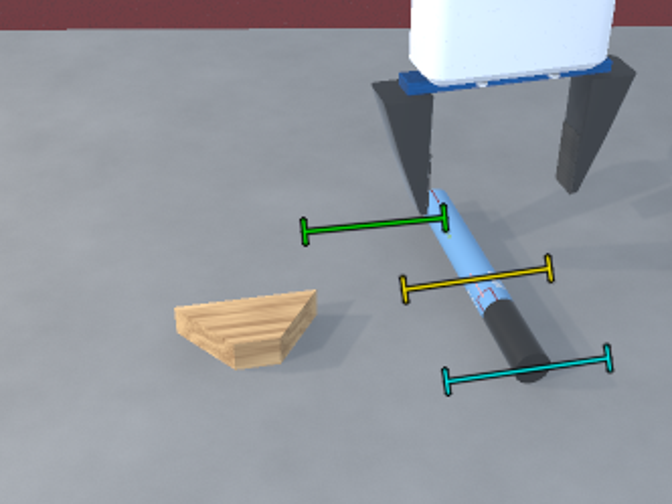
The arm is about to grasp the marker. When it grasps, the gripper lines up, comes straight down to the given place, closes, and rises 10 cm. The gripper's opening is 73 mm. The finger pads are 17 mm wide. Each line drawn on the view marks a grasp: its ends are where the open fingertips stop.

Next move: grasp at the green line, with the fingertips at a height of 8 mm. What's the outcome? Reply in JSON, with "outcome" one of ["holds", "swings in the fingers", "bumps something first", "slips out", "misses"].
{"outcome": "bumps something first"}
